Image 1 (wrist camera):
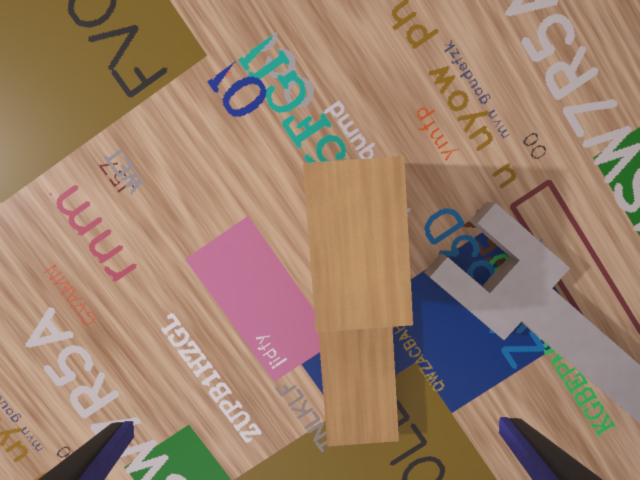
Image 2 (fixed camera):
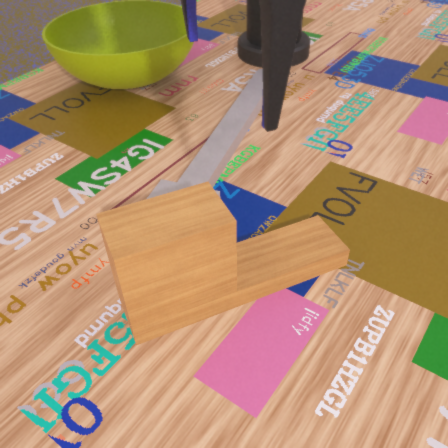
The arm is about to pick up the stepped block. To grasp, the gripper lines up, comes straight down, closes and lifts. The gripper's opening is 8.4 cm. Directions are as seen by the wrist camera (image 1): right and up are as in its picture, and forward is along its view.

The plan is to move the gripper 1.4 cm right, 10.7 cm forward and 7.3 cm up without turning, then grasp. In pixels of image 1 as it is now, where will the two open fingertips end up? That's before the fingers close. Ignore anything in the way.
[255, 175] and [440, 174]

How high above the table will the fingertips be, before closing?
4.0 cm

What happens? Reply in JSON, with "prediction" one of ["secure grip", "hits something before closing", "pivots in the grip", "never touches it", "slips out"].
{"prediction": "secure grip"}

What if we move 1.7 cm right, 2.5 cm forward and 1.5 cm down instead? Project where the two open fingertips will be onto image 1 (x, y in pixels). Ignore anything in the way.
[230, 447] and [526, 443]

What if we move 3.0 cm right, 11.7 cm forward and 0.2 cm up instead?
[293, 327] and [470, 325]

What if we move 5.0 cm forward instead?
[192, 369] and [442, 367]
